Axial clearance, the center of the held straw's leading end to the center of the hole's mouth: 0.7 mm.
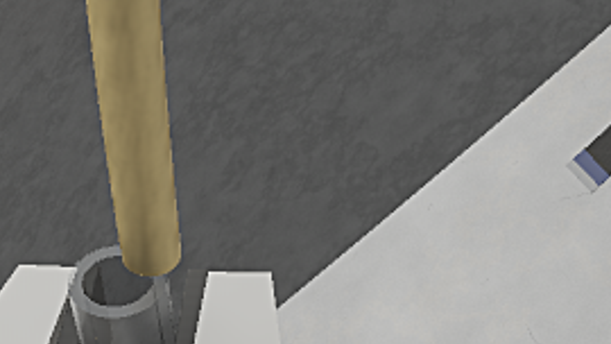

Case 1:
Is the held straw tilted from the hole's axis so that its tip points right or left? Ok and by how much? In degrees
Left, 1°
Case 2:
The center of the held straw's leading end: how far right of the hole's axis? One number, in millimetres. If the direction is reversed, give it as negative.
+4
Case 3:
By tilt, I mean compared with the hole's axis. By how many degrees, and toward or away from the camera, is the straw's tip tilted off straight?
5 degrees, away from the camera.
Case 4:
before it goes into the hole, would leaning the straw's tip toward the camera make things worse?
no
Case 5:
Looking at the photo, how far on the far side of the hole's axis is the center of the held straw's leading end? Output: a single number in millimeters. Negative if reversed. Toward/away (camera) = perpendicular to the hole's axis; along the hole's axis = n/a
+2
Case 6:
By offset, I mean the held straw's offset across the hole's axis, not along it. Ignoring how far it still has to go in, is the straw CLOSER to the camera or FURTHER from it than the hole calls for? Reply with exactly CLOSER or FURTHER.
FURTHER
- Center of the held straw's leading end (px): x=151, y=253
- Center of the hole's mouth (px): x=117, y=280
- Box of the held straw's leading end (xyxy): [121, 231, 181, 276]
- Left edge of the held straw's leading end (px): x=122, y=258
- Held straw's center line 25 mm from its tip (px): x=126, y=34
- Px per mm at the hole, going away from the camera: 7.8
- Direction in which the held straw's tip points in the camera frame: [-0.08, 0.80, 0.59]
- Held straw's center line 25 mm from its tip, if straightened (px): x=119, y=19
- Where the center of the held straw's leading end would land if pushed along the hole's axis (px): x=152, y=259
